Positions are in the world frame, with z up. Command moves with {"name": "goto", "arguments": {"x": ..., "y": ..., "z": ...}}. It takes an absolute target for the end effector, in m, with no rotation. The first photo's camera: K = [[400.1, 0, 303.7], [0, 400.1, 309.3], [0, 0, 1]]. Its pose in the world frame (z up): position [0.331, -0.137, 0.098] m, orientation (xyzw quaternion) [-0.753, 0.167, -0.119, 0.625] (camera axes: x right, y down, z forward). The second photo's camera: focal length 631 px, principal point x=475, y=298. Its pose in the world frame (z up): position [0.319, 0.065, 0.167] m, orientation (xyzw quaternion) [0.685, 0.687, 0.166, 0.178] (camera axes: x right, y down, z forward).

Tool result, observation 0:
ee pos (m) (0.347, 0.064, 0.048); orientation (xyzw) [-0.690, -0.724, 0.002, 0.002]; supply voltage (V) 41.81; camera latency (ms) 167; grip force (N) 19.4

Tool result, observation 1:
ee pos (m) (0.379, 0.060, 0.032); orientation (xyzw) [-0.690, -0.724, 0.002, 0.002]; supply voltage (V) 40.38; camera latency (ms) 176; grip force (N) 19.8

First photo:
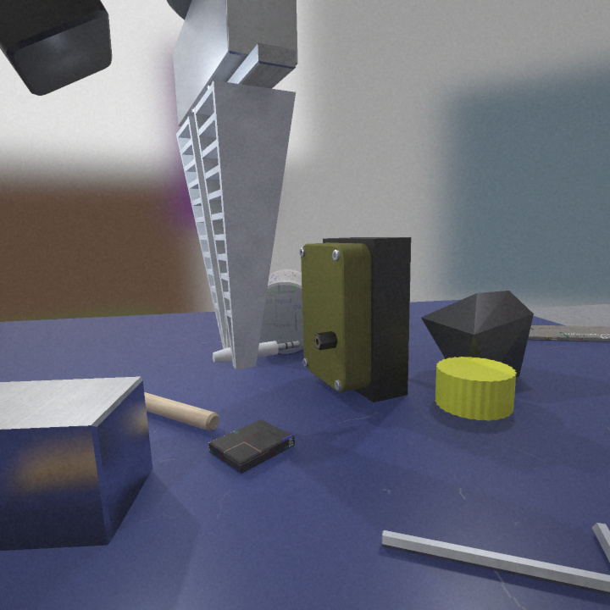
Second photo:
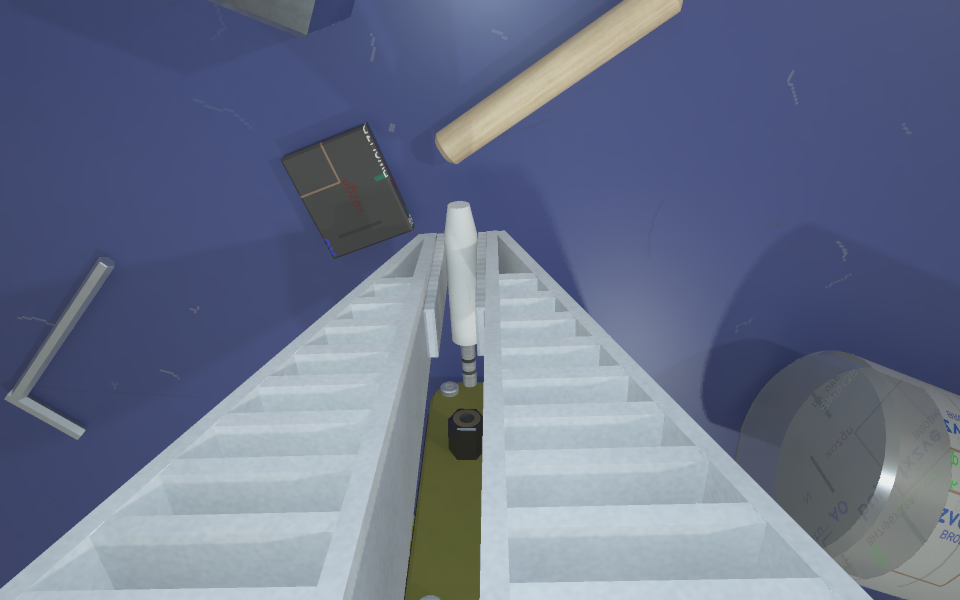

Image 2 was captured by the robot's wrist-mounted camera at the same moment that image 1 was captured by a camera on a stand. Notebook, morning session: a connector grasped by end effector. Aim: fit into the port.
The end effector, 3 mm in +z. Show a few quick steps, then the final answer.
Now at (0.379, 0.060, 0.032)
Move by (0.000, 0.000, 0.003)
x: 0.379 + 0.000 = 0.379
y: 0.060 + 0.000 = 0.060
z: 0.032 + 0.003 = 0.035
So: {"name": "goto", "arguments": {"x": 0.379, "y": 0.060, "z": 0.035}}
